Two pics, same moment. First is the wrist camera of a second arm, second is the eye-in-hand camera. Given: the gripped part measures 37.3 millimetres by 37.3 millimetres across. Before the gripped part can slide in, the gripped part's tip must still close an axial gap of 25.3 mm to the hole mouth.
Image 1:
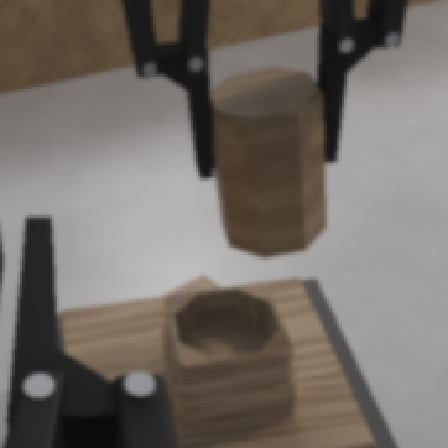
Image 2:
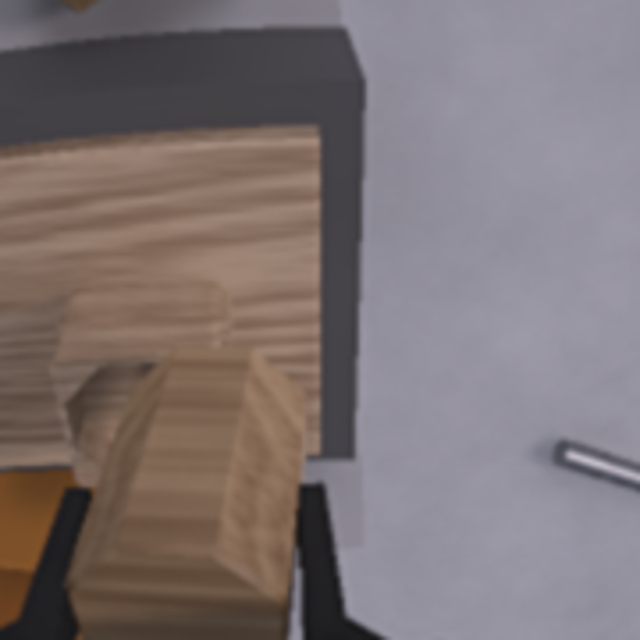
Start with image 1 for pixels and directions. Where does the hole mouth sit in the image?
[226, 321]
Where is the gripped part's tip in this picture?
[273, 228]
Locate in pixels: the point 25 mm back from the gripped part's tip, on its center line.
[268, 173]
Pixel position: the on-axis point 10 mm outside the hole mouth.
[225, 301]
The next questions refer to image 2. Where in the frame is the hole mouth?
[141, 425]
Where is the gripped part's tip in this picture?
[220, 416]
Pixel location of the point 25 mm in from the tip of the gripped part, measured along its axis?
[203, 494]
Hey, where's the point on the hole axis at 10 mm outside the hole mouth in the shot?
[136, 450]
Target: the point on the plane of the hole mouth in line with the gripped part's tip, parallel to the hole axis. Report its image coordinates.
[225, 353]
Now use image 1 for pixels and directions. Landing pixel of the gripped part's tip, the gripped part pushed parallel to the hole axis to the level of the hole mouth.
[272, 280]
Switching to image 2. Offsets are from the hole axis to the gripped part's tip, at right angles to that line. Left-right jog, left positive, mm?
18.2 mm
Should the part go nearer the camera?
No
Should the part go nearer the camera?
No
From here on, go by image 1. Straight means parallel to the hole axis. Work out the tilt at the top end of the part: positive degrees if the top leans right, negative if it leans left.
-5°
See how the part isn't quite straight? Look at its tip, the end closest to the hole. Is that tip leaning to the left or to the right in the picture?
Right
